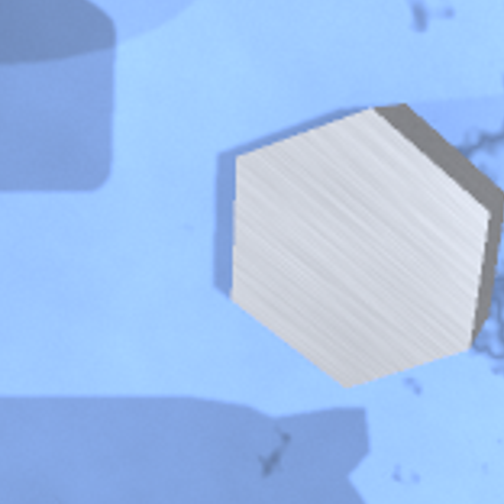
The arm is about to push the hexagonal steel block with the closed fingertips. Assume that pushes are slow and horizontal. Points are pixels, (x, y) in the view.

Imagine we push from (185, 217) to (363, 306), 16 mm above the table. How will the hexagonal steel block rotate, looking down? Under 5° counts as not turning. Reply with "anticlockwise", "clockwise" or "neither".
anticlockwise
